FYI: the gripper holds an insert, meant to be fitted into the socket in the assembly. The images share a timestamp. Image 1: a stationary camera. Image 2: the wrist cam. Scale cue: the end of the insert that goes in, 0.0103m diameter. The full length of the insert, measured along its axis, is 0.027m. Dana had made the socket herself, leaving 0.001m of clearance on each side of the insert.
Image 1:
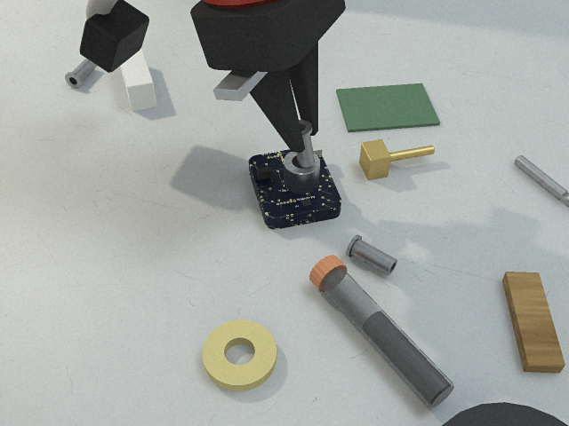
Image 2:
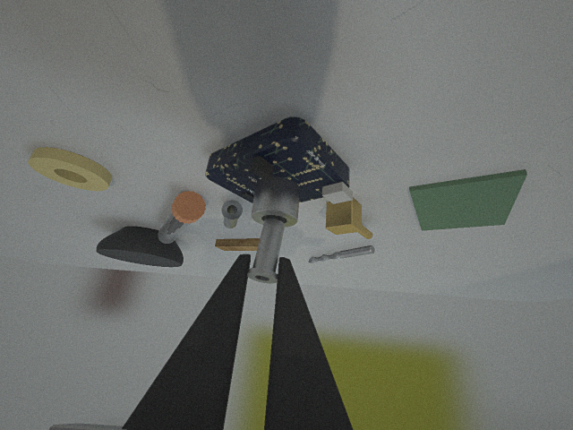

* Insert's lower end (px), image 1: (306, 161)
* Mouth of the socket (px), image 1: (301, 161)
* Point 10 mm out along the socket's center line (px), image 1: (302, 148)
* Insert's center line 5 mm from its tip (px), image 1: (305, 155)
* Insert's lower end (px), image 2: (274, 223)
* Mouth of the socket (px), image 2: (274, 219)
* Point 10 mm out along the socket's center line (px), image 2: (271, 240)
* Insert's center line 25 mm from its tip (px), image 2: (263, 273)
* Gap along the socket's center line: 1.0 mm
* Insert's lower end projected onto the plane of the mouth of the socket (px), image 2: (274, 222)
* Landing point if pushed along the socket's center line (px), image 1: (306, 162)

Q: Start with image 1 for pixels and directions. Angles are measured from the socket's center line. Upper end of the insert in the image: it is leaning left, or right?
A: left

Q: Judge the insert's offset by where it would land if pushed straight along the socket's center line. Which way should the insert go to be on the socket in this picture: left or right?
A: left

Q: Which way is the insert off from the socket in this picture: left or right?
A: right

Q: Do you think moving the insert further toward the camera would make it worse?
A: Yes

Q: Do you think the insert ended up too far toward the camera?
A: Yes
